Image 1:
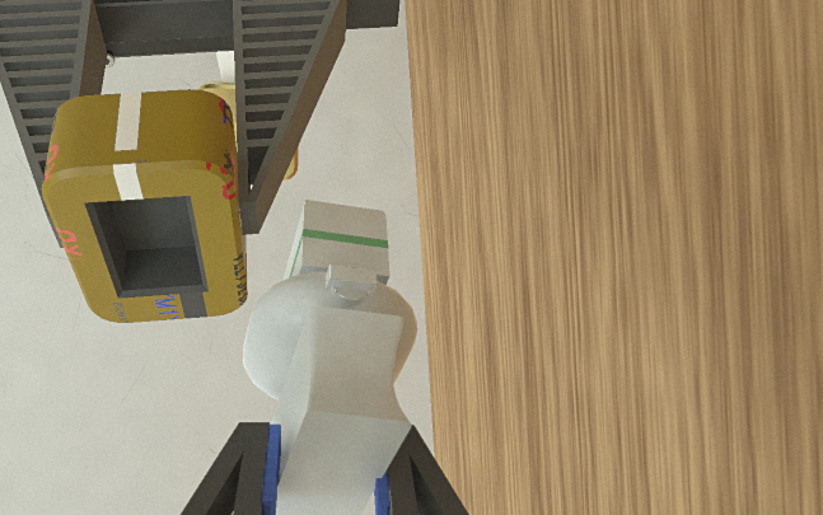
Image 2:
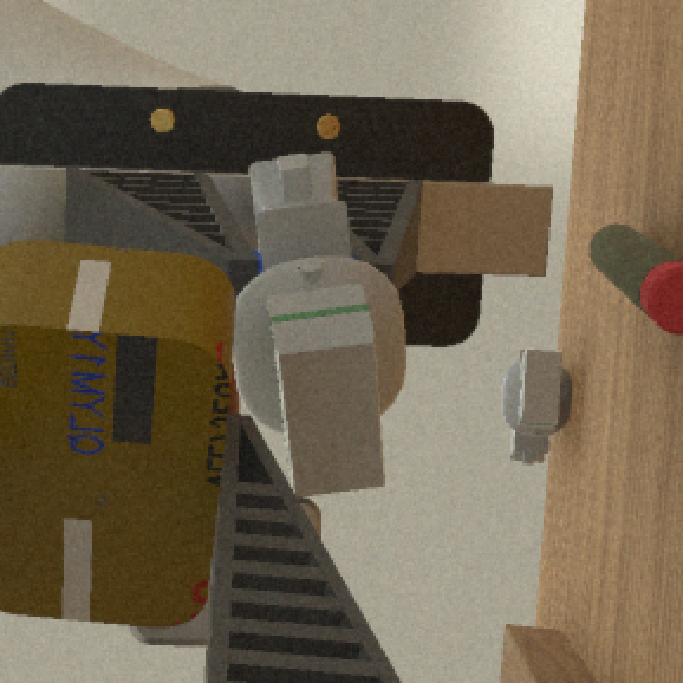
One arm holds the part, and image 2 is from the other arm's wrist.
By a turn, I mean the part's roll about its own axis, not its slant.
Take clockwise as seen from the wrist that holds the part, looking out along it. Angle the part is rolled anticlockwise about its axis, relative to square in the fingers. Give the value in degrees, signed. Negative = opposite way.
-11
